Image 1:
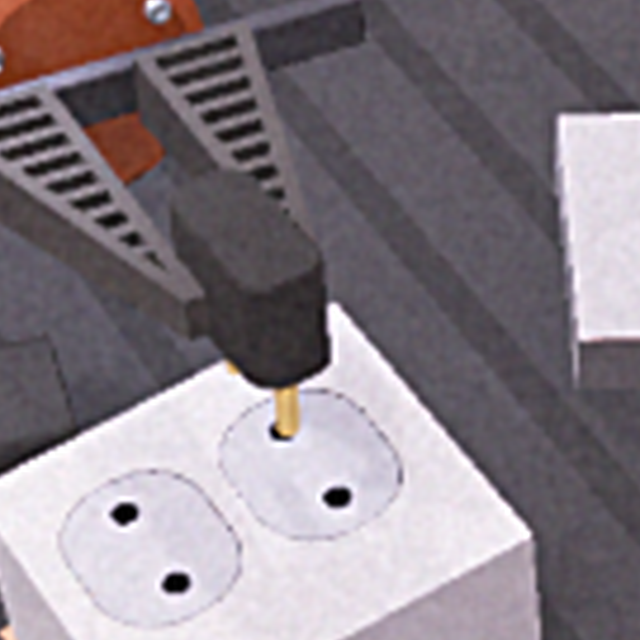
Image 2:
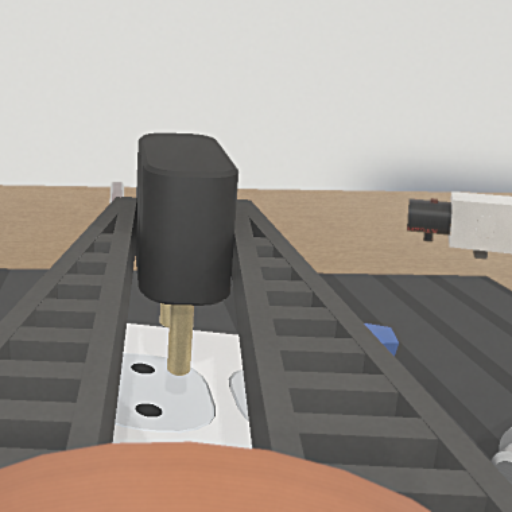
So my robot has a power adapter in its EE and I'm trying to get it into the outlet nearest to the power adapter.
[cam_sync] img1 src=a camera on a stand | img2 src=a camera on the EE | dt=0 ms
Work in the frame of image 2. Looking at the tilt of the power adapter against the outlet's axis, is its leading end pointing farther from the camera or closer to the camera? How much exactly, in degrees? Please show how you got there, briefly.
If it were straight, the power adapter would be seen about 68° from end-on
It's seen about 62° from end-on
Its back end leans 68 - 62 = 6° closer to the camera, so its leading end points farther from the camera
Answer: 6° farther

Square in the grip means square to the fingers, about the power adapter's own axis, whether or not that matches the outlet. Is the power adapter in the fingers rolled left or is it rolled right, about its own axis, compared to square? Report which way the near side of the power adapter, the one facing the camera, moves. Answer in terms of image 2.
right

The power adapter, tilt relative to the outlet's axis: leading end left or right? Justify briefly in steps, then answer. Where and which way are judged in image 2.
Leading end at (173, 346)
30 mm back along its center line: (181, 201)
If it were straight, that would be at (194, 198)
The difference has a component of 12.0 px left
At about 5.24 px/mm, that's 12.0 / 5.24 = 2.3 mm
Its back end leans asin(2.3 / 30) = 4° that way, so its leading end points right
Answer: right

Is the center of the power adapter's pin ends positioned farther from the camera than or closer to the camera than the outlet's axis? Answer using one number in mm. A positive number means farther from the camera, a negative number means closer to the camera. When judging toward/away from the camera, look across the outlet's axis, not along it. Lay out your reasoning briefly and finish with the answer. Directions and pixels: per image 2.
Image 2: leading end at (173, 346), outlet at (145, 388)
Image 1: leading end at (263, 399), outlet at (310, 463)
Let g be the gap along the axis, d the offset away from image 2's camera, and s the offset to the right in image 2
s ≈ 4.6 mm
In image 2 it looks 8.6 mm out along the axis: 0.9 g + 0.43 d - 0.01 s = 8.6
In image 1 it looks 12.5 mm out along the axis: 0.63 g - 0.75 d - 0.2 s = 12.5
Solving: g = 13.0 mm, d = -7.0 mm
Answer: -7.0

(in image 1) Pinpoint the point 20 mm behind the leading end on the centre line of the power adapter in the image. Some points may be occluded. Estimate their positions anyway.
(254, 315)

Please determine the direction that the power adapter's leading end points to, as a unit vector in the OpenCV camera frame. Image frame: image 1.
[0.11, 0.73, 0.67]

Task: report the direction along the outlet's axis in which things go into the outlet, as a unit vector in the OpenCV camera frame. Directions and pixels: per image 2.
[-0.12, 0.99, 0.12]

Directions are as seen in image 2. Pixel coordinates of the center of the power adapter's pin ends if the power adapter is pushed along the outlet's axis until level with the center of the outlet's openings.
(165, 407)

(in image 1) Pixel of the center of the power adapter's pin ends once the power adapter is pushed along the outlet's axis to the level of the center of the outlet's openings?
(271, 445)

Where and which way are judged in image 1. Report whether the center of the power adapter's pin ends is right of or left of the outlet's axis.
left

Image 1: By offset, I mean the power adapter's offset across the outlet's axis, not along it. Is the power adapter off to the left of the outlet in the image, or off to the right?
It's off to the left.
